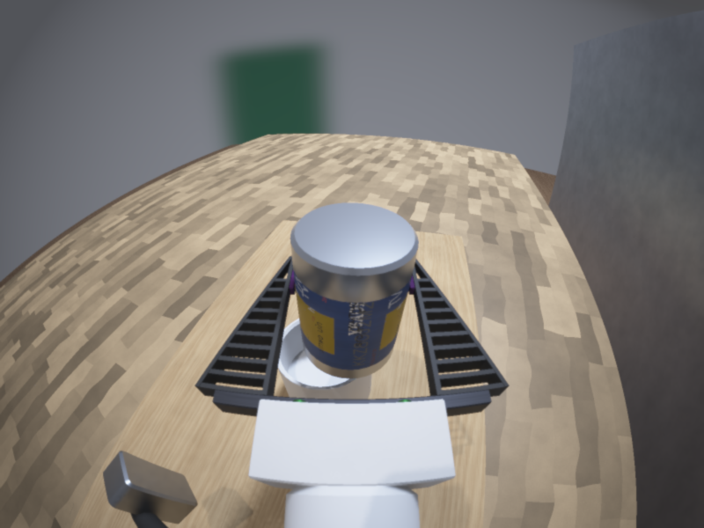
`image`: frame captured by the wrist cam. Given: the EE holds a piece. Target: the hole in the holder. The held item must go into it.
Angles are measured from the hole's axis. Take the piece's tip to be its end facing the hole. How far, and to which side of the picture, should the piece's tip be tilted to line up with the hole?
3.4° to the right
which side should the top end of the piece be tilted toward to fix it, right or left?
left
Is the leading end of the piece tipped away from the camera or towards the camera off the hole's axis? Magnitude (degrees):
3.6° away
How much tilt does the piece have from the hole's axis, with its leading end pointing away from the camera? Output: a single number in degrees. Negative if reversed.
3.6
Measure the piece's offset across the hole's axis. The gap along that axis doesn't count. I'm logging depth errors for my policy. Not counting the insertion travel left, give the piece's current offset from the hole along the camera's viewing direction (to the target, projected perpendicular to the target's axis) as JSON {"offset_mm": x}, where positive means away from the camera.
{"offset_mm": -18.1}
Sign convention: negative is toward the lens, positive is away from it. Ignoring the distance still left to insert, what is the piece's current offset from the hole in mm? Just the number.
-18.1
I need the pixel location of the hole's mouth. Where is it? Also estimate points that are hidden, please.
(323, 346)
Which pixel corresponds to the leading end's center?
(348, 340)
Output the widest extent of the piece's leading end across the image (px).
84
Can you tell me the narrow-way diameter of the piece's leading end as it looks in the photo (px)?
67
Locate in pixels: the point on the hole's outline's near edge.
(326, 384)
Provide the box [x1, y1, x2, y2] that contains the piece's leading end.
[306, 309, 390, 377]
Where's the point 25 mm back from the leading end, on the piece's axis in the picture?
(350, 314)
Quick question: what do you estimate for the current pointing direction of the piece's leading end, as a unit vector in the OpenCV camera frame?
[-0.04, 0.78, 0.62]
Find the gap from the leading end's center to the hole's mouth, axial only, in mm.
26.3
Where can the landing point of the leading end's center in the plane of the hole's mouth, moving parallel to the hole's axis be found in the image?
(349, 364)
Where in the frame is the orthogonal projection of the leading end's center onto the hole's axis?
(319, 322)
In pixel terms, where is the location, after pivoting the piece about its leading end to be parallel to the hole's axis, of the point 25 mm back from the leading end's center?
(347, 312)
